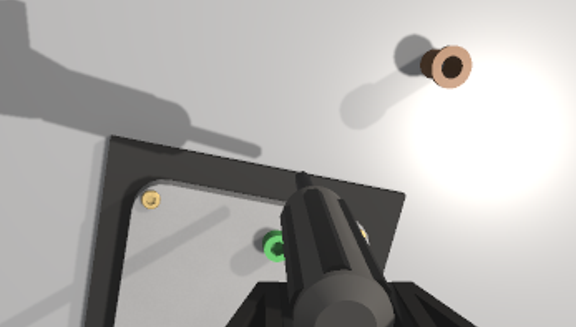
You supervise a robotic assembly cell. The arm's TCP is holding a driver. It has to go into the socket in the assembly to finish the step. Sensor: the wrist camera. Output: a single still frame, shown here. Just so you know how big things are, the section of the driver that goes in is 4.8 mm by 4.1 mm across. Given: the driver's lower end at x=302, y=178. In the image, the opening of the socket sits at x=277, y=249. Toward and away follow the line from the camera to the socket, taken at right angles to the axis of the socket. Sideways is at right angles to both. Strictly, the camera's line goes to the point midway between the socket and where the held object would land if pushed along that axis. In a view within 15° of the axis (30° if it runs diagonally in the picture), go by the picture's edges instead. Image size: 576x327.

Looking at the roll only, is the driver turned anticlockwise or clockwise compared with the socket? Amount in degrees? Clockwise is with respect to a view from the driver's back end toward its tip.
Can't tell exactly from this view: probably between 5° anticlockwise and 33° anticlockwise. I'd look again from closer, or from another side.
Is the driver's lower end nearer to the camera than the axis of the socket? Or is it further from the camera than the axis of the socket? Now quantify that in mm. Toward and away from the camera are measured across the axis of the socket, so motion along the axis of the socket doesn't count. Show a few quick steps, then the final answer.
Tip at x=302, y=178, socket at x=277, y=249
Gap along the axis ≈ 7.2 mm
Pushed straight in, it lands at x=298, y=173
Its miss has a component of 55.7 px nearer to the camera
Scale that way ≈ 3.05 px/mm
Offset = 55.7 / 3.05 = 18.3 mm
Answer: 18.3 mm nearer
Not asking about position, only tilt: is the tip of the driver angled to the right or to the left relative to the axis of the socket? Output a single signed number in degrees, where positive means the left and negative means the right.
-5
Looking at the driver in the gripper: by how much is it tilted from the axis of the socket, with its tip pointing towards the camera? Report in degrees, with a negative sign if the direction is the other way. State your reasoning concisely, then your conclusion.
If it were straight, the driver would be seen about 15° from end-on
It's seen about 11° from end-on
Its back end leans 15 - 11 = 4° nearer to the camera, so its tip points further from the camera
Answer: -4
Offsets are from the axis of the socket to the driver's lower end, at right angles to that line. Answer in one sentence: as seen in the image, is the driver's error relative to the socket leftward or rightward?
Its error is rightward.
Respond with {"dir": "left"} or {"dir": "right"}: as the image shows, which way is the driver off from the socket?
{"dir": "right"}
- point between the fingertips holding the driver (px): x=334, y=298
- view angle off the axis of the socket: 19°
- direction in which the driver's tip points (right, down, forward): [0.00, -0.36, 0.93]
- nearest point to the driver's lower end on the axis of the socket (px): x=280, y=256
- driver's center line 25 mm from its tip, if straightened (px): x=317, y=197
